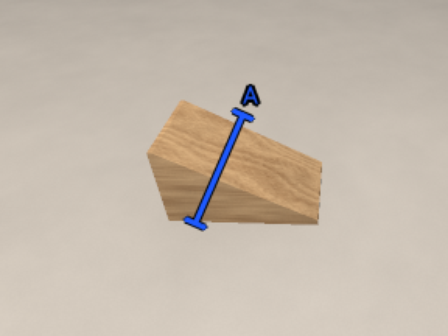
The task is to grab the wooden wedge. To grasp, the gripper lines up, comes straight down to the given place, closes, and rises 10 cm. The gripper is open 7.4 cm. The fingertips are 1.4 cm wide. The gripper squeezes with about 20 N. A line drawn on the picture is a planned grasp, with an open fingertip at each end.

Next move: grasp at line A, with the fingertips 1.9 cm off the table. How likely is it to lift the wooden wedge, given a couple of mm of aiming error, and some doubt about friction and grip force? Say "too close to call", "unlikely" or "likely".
likely
